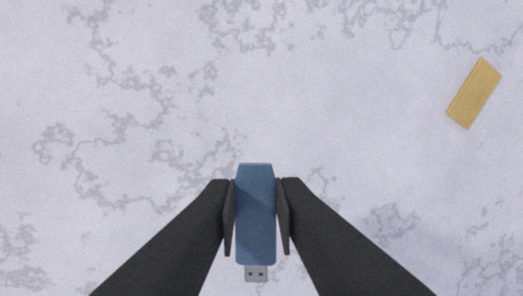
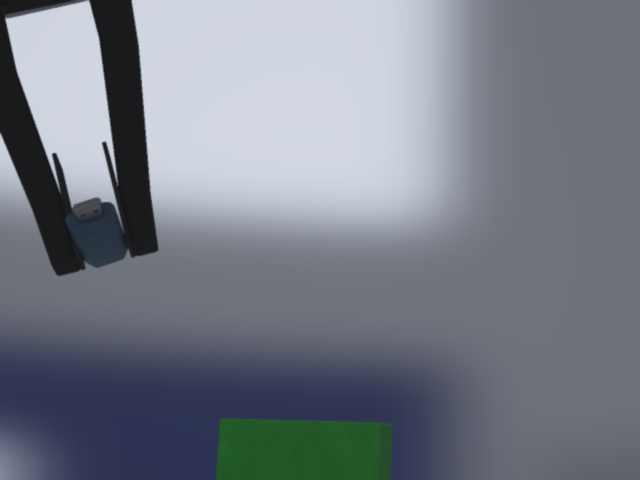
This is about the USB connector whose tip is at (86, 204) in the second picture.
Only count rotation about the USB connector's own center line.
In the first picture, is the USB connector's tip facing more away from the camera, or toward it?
Away
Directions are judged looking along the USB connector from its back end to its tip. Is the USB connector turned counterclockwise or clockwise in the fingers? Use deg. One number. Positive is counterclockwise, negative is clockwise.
-4.9
